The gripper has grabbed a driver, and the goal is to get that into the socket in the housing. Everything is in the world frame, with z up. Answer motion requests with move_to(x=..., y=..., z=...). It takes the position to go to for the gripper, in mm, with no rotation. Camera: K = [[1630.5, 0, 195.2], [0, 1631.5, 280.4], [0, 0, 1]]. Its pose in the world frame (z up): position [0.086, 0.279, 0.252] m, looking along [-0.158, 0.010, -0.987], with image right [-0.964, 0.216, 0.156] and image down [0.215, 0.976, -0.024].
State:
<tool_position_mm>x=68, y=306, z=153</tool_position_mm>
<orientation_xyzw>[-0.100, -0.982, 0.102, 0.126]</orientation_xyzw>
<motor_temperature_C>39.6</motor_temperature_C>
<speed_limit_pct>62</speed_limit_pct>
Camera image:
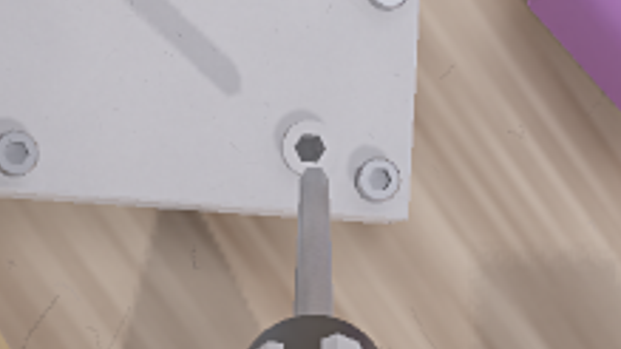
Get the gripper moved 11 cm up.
move_to(x=68, y=306, z=263)
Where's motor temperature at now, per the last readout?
39.6 C
